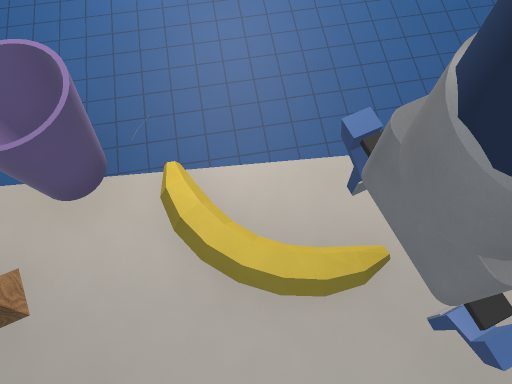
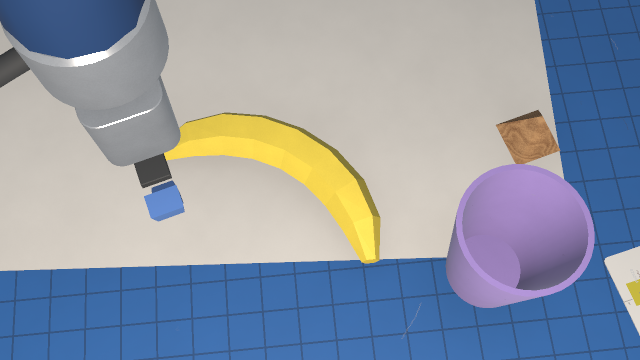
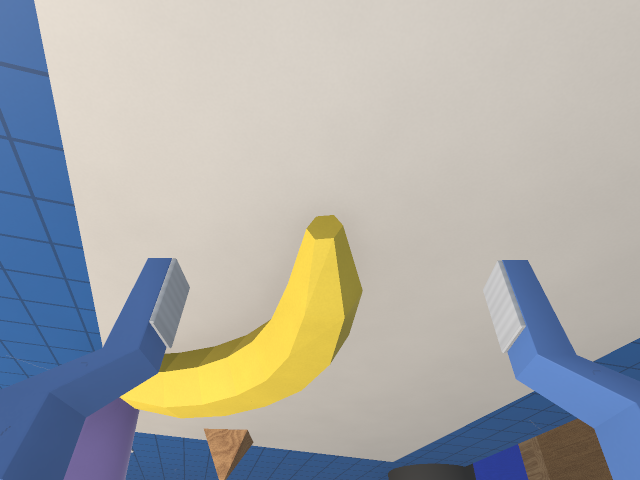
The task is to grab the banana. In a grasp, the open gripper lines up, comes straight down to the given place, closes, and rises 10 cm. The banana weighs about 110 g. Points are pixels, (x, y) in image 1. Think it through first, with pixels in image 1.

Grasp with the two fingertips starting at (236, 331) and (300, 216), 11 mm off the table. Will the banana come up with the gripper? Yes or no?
Way in: clear.
The fingers overlap it by 19 mm from their tips.
Width at the pads: 38 mm
Once gripped, the pads press on it head-on.
Weight: about 110 g
Center of mass: (255, 244), 20 mm horizontally from the middle of where it's gripped
The pads can hold that.
Answer: Yes
